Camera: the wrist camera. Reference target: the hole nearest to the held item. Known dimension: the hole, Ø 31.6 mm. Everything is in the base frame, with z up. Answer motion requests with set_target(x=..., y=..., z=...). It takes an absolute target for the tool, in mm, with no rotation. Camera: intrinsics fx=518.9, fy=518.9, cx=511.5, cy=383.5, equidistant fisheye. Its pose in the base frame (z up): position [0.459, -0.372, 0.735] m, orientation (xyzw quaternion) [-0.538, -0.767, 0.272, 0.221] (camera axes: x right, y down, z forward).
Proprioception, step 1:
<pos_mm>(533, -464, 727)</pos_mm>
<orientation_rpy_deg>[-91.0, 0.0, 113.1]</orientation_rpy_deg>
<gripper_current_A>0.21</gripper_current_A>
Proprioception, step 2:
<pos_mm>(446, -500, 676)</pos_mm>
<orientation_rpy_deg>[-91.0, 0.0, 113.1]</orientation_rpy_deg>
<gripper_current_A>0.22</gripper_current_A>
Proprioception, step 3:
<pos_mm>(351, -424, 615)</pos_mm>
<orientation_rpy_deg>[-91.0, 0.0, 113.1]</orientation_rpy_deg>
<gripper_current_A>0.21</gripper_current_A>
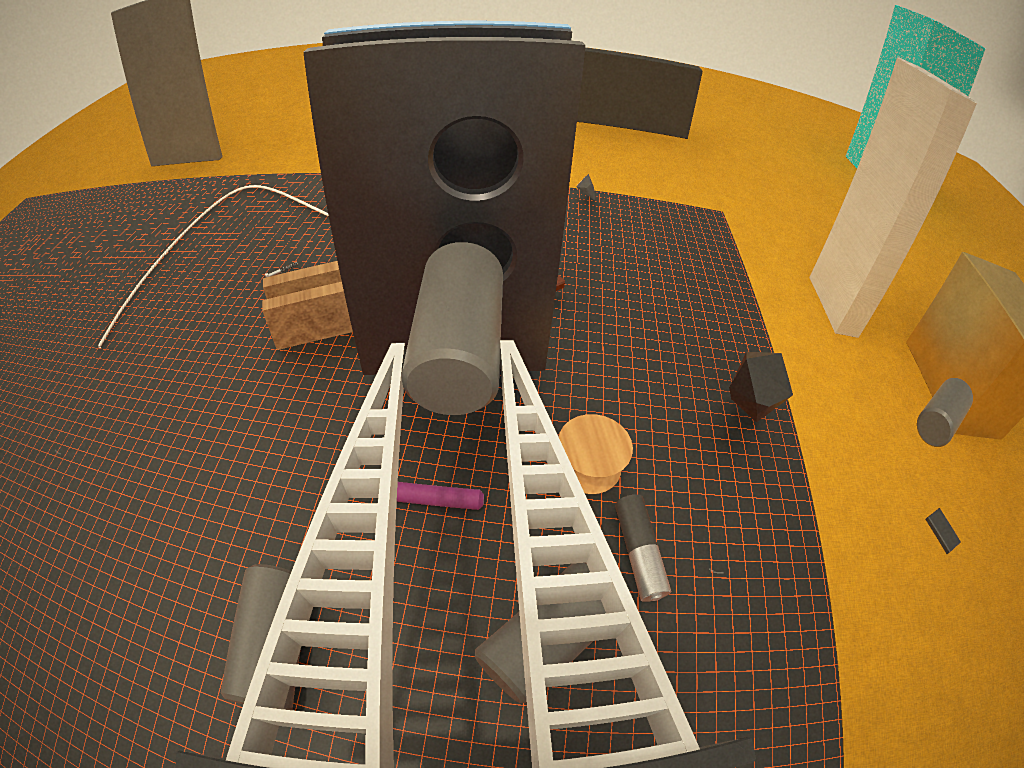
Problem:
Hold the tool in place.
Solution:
set_target(x=351, y=-424, z=615)
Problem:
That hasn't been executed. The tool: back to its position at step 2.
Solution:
set_target(x=446, y=-500, z=676)
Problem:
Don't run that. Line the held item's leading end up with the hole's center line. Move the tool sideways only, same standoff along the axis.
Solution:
set_target(x=349, y=-420, z=610)
